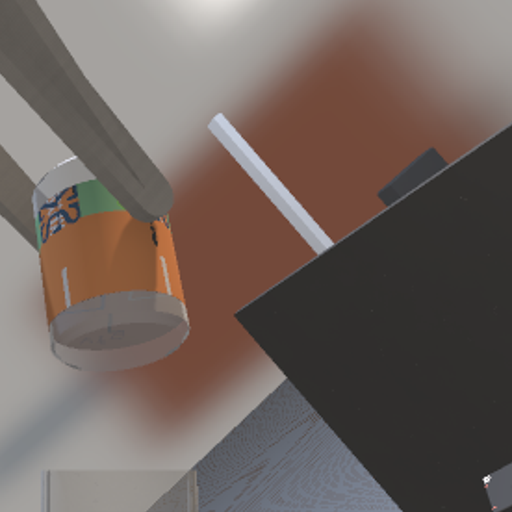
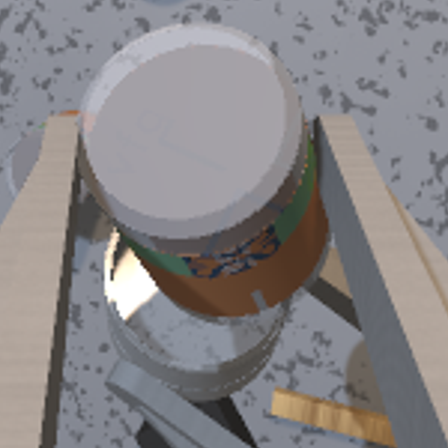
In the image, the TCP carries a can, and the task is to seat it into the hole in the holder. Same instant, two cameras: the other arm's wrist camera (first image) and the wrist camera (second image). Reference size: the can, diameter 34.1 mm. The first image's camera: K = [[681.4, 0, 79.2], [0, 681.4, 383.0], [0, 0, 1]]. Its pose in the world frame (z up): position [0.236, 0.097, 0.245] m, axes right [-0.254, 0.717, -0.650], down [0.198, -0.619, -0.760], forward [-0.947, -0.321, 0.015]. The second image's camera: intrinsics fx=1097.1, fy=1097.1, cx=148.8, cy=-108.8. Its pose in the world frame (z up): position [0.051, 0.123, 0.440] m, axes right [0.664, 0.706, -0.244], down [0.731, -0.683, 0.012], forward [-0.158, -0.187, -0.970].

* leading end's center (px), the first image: (121, 349)
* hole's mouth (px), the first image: (118, 470)
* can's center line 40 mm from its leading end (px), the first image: (99, 209)
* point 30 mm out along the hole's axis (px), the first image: (117, 350)
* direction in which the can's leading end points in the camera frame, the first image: [0.13, 0.94, -0.33]
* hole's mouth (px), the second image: (198, 272)
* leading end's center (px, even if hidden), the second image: (236, 229)
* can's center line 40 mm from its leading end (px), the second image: (191, 136)
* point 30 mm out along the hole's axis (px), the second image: (206, 215)
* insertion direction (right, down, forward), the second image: [-0.01, 0.61, 0.79]
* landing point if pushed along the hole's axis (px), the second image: (226, 284)
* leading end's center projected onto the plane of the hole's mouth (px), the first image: (122, 470)

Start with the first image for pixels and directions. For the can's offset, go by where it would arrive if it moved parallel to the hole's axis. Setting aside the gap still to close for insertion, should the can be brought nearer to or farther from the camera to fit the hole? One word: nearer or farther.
farther

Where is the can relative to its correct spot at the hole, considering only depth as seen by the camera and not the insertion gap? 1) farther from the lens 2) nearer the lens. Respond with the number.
2

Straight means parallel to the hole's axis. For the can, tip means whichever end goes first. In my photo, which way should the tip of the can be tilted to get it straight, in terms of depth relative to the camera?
Away from the camera

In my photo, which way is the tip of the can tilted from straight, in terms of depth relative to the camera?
Toward the camera

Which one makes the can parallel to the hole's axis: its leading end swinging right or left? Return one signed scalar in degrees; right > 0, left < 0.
-8

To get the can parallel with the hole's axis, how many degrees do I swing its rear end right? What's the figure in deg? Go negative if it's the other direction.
8

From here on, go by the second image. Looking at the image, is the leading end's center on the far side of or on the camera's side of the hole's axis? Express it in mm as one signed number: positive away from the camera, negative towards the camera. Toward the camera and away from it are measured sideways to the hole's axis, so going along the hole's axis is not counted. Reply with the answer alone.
-1.3

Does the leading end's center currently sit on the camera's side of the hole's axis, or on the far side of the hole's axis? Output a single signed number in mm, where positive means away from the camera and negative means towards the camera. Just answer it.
-1.3

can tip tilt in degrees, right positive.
13

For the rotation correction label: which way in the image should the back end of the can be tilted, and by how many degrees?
Right, 13°
